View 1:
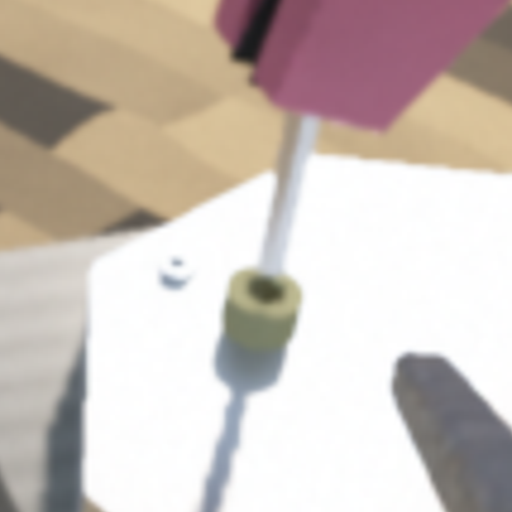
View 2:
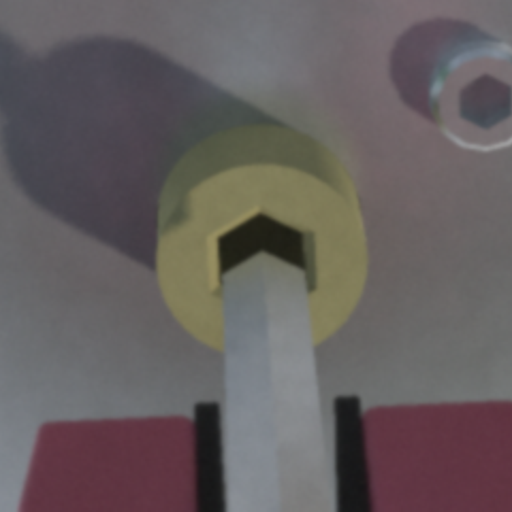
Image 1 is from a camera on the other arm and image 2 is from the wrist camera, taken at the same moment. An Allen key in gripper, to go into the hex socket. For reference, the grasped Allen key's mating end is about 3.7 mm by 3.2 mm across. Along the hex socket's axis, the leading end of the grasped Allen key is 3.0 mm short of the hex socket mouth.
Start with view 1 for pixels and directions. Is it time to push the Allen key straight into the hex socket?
Yes. It's lined up and straight, so guide it straight in.
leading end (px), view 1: [270, 266]
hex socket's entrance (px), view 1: [265, 289]
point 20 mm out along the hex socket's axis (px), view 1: [300, 127]
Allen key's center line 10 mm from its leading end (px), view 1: [287, 186]
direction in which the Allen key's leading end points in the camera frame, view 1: [-0.06, 0.82, 0.56]
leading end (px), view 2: [264, 292]
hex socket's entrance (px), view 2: [262, 262]
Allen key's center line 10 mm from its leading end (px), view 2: [272, 410]
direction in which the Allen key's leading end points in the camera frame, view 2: [0.00, -0.26, 0.97]
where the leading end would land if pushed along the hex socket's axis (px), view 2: [261, 261]
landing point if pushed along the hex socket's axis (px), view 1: [265, 289]
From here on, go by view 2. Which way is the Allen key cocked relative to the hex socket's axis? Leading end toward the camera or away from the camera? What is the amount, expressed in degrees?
0 degrees
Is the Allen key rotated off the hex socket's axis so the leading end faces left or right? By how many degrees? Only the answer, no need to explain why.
0 degrees
